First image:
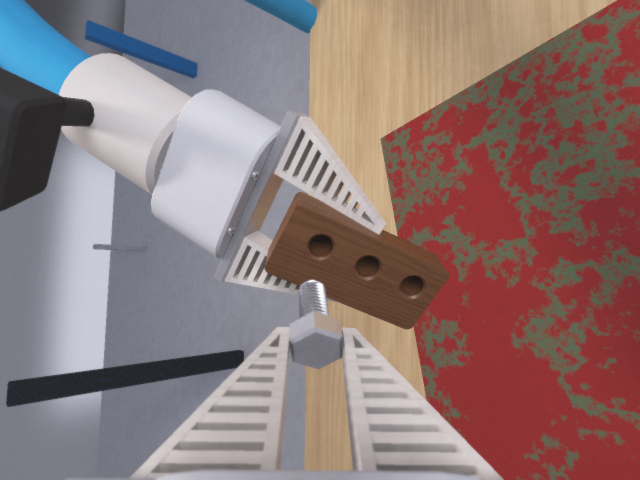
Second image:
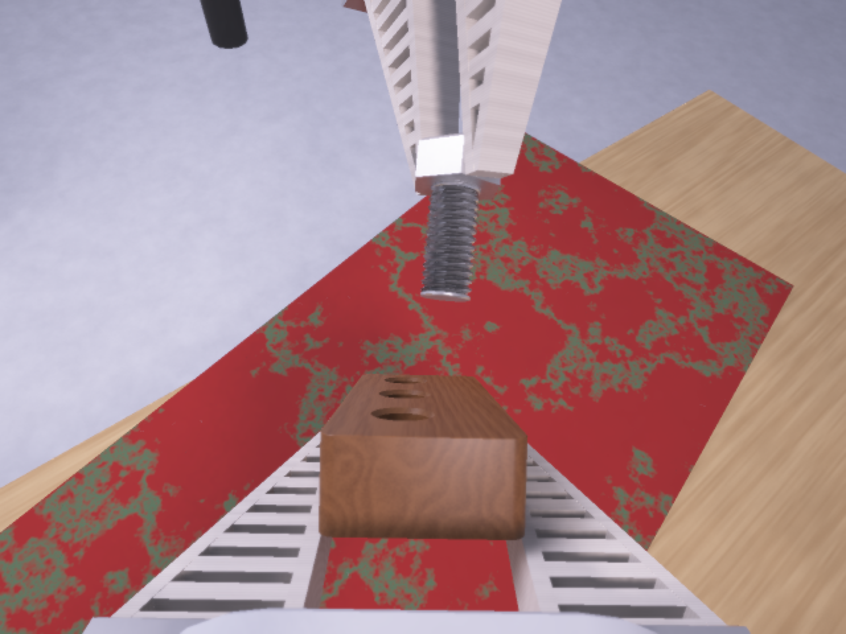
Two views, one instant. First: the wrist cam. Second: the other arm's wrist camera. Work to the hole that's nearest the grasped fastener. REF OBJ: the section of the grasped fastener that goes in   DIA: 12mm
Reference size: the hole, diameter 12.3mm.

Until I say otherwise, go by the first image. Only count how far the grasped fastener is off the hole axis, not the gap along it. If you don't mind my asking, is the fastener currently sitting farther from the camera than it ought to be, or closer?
farther
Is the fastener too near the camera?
No
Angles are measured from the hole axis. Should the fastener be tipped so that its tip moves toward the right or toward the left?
Its tip should move toward the right.
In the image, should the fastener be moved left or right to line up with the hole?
Right
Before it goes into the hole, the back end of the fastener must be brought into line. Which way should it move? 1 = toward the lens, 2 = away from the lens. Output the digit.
1
